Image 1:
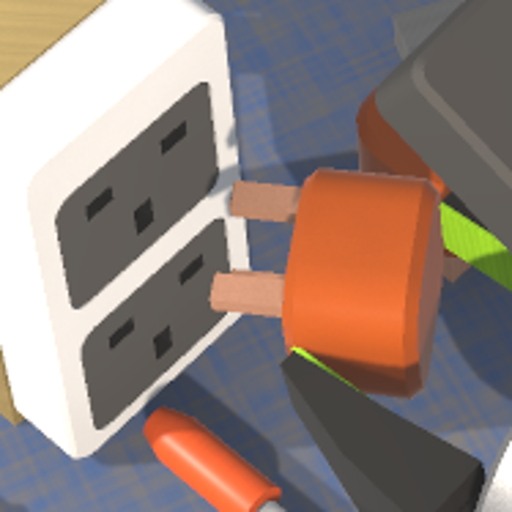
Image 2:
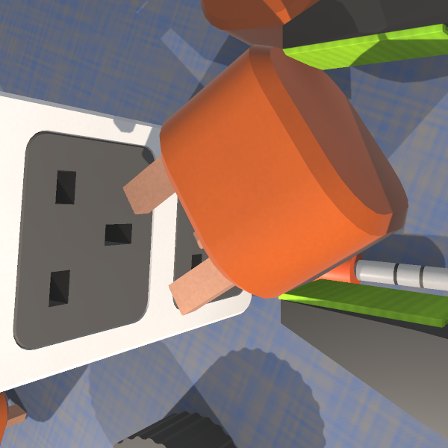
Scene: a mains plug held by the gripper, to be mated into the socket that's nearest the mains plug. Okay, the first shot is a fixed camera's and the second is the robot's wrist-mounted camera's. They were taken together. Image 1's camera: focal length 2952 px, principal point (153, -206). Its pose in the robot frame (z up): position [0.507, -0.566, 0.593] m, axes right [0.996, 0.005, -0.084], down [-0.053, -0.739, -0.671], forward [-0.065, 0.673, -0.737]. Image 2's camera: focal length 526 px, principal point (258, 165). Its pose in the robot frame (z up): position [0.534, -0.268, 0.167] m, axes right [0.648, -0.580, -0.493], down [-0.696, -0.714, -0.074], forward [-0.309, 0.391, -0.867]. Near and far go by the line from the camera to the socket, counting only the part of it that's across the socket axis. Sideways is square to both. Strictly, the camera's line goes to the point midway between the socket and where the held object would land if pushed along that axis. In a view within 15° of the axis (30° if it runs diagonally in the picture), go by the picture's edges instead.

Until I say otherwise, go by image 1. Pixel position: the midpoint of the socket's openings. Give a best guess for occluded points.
(140, 196)

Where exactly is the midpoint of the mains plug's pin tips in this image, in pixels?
(227, 268)

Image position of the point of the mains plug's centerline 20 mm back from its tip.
(322, 278)

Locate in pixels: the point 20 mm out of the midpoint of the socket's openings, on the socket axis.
(208, 249)

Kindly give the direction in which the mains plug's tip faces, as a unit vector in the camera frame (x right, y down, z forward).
[-0.97, -0.07, 0.21]

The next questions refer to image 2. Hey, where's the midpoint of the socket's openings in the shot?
(95, 235)

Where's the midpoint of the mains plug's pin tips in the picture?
(185, 243)

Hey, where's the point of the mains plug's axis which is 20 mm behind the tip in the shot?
(253, 194)

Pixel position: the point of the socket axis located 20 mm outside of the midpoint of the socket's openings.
(161, 242)

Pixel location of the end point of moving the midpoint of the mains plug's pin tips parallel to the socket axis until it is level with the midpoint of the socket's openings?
(101, 235)

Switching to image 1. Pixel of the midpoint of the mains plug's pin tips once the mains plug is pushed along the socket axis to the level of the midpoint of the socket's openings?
(141, 200)

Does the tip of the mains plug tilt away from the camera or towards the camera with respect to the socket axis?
Towards

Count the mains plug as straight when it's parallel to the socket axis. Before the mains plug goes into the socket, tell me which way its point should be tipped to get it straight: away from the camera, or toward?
Away

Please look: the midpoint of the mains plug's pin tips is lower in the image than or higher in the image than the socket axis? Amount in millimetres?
1 mm lower

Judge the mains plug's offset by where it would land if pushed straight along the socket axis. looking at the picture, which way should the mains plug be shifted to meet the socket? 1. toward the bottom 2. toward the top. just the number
2

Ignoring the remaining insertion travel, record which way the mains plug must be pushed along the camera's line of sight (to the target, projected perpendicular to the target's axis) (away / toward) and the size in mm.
Toward, 2 mm

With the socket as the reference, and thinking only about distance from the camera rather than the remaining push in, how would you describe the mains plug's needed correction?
Closer to the camera

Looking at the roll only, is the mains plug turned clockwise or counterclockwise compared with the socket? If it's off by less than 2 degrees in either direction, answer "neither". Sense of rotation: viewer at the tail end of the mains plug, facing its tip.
Counterclockwise

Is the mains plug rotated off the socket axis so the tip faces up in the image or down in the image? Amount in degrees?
31 degrees down

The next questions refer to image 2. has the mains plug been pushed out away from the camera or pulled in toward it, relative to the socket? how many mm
pushed out away from the camera, 2 mm

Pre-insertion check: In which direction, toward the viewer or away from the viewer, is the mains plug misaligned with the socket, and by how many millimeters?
Away from the viewer, 2 mm
